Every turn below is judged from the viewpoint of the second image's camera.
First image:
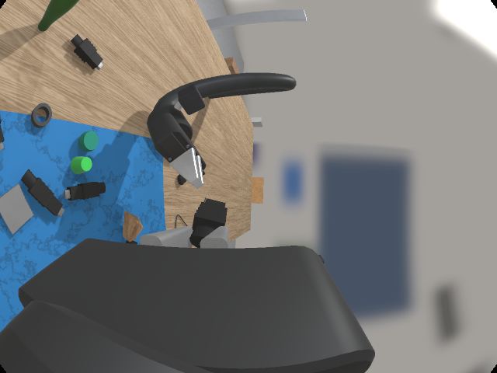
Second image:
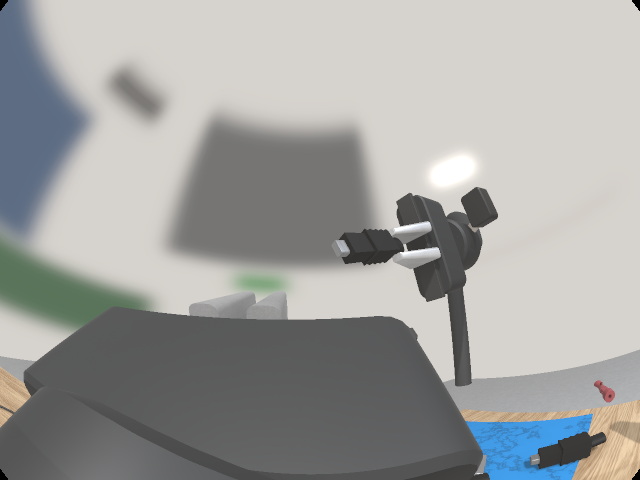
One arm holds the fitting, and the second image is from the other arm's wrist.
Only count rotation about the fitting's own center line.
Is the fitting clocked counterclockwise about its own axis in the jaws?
yes
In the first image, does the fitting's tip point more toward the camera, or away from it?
away
